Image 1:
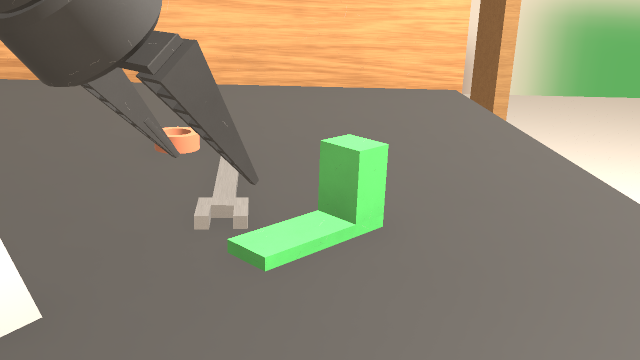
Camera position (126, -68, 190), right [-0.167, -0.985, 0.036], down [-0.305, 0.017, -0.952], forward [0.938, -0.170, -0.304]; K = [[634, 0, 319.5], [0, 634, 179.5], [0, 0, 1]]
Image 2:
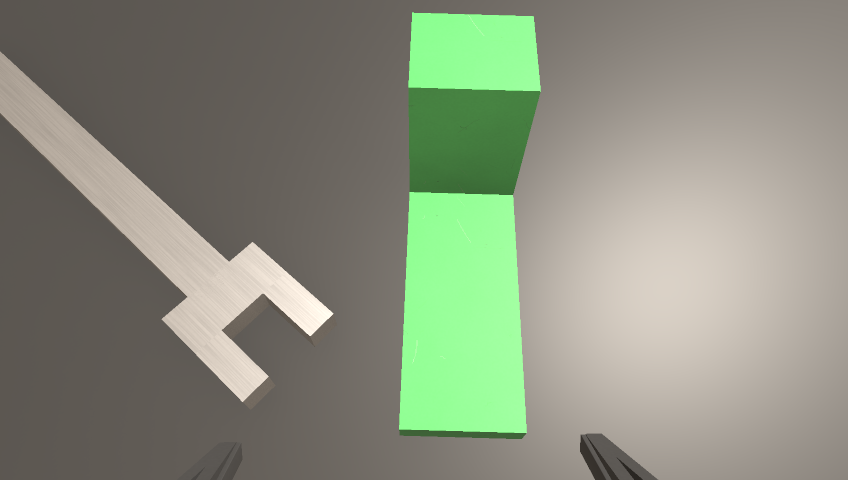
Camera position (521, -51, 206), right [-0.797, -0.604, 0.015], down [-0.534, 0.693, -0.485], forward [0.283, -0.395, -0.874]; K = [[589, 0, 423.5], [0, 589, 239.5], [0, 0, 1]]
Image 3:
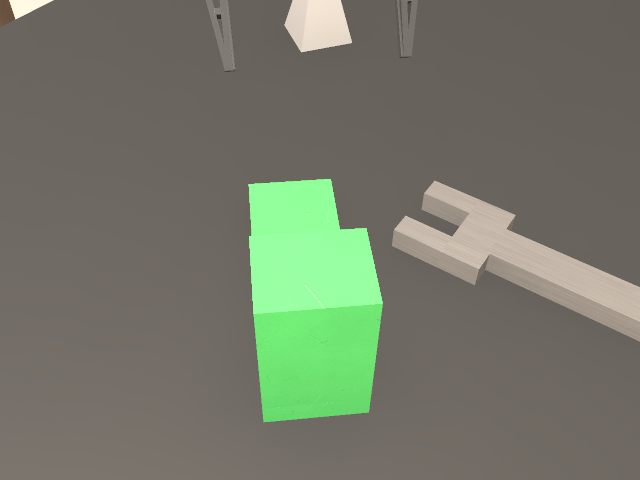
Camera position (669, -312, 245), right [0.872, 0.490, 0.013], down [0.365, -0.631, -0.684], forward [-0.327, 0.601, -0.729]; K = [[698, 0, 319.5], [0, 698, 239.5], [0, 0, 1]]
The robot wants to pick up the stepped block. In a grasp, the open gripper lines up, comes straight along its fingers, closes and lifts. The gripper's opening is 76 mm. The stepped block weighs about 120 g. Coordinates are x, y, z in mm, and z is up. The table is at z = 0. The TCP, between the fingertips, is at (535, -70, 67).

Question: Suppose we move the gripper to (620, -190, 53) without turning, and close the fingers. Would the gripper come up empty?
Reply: No.

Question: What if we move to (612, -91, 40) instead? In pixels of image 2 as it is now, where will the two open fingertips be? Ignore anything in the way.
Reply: (141, 254) and (383, 250)

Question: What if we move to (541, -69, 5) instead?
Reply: (277, 476) and (514, 470)

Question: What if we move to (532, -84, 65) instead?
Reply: (299, 409) and (619, 402)

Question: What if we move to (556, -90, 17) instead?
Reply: (283, 384) and (518, 379)

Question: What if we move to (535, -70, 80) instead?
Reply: (226, 439) and (595, 431)

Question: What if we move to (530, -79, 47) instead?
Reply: (302, 448) and (595, 441)

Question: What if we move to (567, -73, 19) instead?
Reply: (217, 405) and (460, 399)
